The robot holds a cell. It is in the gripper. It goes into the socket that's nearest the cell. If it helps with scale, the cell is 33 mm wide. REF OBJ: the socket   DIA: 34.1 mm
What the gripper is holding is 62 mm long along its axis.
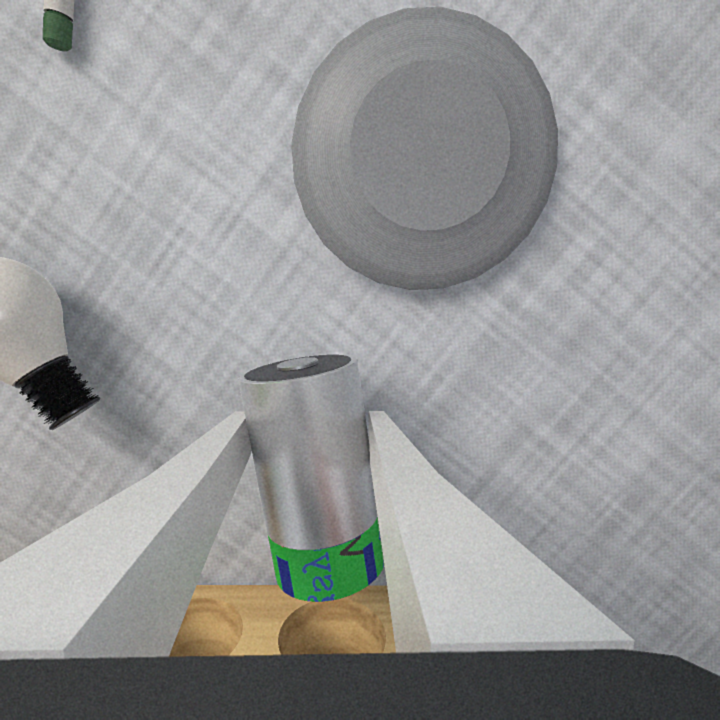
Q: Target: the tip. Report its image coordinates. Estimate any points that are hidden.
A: (330, 564)

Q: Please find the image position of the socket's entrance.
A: (332, 635)

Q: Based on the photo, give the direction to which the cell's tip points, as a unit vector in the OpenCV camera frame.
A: [0.14, 0.97, 0.17]

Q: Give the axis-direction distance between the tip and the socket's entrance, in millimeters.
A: 27.4 mm

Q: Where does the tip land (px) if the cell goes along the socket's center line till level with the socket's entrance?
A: (331, 644)

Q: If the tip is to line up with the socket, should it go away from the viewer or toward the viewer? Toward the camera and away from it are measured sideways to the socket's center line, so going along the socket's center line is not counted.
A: away

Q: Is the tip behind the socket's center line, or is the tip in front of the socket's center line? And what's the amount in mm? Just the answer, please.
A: in front, 3.7 mm

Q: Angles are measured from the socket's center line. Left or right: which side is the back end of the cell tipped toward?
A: Left

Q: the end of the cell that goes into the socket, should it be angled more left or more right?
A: left
